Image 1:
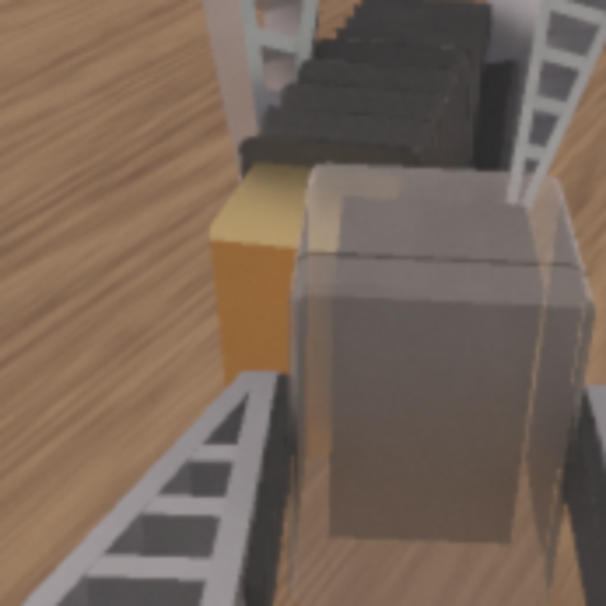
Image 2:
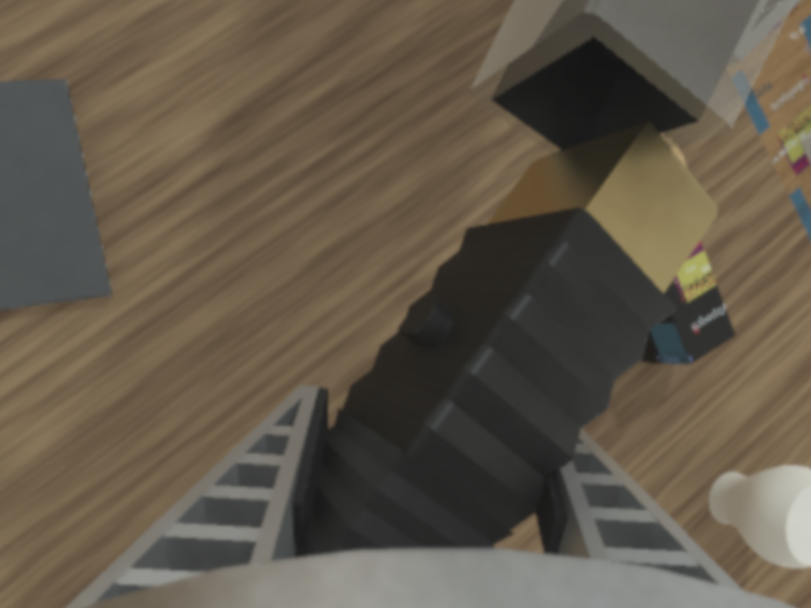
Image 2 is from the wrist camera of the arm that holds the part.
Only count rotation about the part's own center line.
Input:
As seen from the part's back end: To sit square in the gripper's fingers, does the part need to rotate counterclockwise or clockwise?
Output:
counterclockwise
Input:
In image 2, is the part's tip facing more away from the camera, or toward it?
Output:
away
